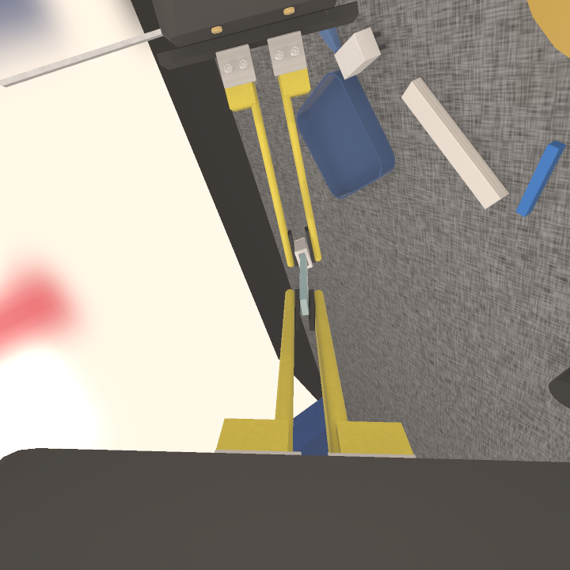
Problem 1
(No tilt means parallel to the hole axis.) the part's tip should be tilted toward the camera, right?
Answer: no

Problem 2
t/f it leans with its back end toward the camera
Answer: false

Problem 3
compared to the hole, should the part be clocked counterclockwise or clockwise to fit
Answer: counterclockwise

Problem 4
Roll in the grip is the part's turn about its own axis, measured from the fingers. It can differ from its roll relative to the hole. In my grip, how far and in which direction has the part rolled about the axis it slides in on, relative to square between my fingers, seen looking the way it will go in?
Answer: 9° counterclockwise

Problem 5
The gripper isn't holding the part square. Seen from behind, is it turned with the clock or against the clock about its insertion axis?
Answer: It's turned against the clock.

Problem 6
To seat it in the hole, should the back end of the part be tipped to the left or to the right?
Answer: right

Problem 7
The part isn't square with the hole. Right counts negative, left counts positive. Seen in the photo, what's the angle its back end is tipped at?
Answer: 2°
